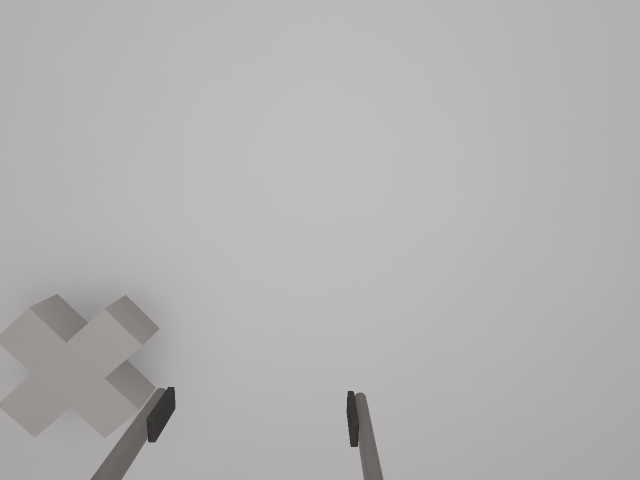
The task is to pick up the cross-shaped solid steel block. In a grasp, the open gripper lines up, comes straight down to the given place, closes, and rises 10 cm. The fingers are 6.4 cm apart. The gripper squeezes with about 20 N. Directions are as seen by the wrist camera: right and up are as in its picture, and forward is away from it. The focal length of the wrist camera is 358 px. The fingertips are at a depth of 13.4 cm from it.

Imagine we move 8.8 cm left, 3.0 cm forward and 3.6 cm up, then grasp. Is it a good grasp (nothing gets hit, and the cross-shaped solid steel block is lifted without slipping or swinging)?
No.

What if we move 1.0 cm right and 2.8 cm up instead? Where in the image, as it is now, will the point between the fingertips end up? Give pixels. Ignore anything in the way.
(289, 324)

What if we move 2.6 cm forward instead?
(270, 373)
